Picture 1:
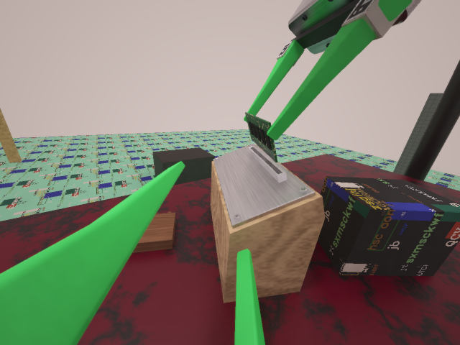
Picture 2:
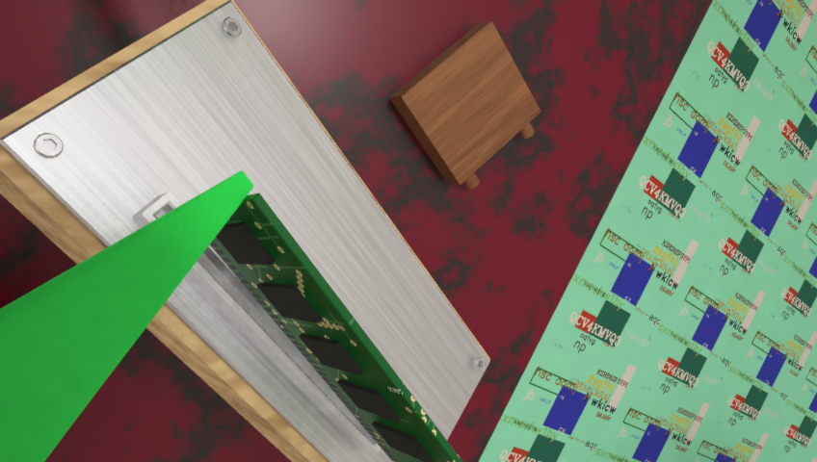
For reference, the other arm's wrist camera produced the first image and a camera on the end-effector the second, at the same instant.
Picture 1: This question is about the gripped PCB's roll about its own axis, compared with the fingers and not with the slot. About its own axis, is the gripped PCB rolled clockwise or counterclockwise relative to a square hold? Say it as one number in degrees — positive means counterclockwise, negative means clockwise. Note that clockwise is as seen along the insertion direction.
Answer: 0
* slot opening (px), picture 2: (285, 339)
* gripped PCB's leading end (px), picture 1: (261, 148)
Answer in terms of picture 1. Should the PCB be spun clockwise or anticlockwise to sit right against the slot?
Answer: anticlockwise
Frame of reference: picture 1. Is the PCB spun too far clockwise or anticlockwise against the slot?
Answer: clockwise
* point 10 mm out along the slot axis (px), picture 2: (307, 343)
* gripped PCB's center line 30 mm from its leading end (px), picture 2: (384, 372)
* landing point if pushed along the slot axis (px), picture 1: (263, 156)
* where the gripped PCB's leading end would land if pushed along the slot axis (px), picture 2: (283, 347)
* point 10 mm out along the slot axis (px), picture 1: (260, 148)
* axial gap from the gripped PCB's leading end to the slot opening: 9.0 mm
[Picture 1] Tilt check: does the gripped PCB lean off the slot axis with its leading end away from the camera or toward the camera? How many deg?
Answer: toward, 1°
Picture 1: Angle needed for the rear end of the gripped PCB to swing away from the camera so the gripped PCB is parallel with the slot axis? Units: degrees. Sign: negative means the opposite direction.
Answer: -1
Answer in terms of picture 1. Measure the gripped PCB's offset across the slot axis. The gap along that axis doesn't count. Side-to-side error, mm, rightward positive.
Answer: 1.3 mm
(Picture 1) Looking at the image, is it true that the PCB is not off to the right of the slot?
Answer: No
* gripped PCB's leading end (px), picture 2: (303, 350)
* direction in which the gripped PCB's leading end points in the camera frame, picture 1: [0.28, 0.86, 0.43]
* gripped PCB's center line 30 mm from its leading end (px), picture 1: (255, 118)
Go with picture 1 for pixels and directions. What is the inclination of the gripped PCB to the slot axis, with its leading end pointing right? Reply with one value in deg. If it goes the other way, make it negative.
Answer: -3
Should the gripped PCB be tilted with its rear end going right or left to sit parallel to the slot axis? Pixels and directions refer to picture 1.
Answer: left
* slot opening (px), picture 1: (262, 157)
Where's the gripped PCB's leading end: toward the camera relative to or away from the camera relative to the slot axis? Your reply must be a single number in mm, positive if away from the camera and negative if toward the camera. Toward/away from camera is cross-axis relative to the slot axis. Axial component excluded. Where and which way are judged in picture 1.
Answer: 1.2
